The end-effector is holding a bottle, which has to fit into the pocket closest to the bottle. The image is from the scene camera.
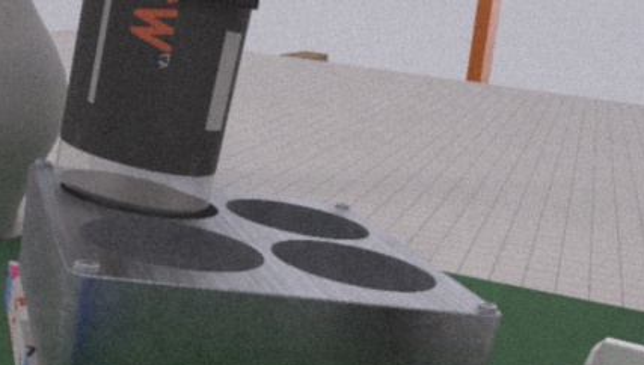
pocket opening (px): (140, 197)
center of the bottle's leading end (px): (132, 191)
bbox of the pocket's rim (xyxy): [60, 177, 218, 219]
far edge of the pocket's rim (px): (142, 182)
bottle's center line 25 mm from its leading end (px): (145, 124)
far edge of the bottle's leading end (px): (134, 176)
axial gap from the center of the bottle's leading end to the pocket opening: 1.6 mm
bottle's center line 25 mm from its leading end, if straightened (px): (141, 123)
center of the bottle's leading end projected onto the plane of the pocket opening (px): (131, 195)
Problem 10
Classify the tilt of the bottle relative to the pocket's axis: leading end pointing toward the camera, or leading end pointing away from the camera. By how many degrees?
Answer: away, 1°
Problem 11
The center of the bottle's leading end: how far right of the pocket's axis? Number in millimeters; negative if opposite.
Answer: -3.5
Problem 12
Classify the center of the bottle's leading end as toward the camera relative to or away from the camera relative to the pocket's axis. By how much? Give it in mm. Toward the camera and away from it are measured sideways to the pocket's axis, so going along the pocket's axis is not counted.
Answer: Can't tell exactly from this view: somewhere between 7.0 mm toward and 5.0 mm away. I'd look again from closer, or from another side.
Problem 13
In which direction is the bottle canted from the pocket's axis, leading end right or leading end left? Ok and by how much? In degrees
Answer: left, 3°
